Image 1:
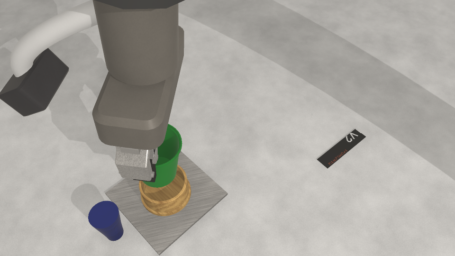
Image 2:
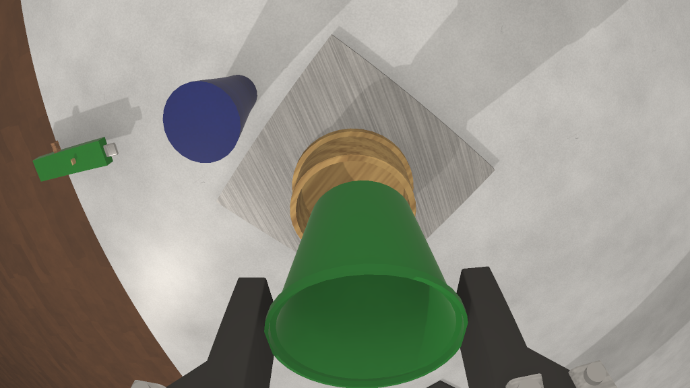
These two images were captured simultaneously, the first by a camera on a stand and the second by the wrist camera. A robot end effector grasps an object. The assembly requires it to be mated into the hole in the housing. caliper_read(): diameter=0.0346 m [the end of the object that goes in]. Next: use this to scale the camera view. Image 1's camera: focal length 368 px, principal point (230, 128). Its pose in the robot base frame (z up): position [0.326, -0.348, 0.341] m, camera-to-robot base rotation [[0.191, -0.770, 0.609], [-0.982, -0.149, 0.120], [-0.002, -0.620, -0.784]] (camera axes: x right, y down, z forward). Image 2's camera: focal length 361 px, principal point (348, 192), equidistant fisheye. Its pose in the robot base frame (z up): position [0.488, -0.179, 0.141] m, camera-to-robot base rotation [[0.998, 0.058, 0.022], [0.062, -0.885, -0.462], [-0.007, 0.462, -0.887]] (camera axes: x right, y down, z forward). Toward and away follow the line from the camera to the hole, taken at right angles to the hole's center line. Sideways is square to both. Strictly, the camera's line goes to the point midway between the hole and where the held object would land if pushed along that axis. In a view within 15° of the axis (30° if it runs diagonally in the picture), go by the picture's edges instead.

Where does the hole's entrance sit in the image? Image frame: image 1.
(162, 181)

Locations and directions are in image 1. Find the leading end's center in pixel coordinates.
(158, 171)

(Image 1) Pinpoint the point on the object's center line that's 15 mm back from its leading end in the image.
(156, 163)

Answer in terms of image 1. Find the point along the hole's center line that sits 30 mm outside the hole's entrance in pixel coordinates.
(158, 164)

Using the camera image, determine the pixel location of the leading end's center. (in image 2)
(361, 225)

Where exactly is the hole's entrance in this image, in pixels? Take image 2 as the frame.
(353, 214)

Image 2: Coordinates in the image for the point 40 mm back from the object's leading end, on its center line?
(365, 321)

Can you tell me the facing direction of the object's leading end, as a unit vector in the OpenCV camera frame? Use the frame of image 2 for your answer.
[0.00, -0.52, 0.85]

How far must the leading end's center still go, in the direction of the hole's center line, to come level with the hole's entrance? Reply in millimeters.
13.0 mm

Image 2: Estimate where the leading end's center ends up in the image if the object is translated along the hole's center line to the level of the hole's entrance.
(360, 206)

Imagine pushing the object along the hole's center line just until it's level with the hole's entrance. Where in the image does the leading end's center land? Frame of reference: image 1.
(160, 178)

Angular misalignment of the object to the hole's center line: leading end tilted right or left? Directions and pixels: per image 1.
Left

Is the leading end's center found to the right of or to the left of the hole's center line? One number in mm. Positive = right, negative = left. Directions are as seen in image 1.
-1.7

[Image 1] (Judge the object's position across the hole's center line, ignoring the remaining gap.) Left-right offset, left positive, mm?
1.7 mm

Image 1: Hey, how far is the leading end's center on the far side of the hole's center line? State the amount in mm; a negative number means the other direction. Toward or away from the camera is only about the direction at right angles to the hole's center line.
4.1
